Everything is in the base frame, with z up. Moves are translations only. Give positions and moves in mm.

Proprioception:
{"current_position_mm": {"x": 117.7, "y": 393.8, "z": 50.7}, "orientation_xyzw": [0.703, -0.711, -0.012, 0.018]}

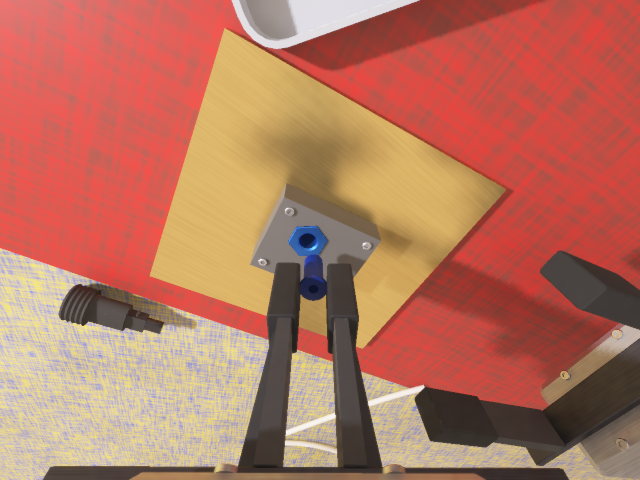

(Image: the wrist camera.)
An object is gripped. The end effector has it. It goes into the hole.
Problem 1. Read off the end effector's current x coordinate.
117.7

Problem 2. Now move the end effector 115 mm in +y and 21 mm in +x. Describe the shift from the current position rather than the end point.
{"x": 21.0, "y": 115.0, "z": 0.0}

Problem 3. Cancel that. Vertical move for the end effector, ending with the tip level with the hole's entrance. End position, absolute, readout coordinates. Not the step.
{"x": 117.7, "y": 393.8, "z": 39.0}
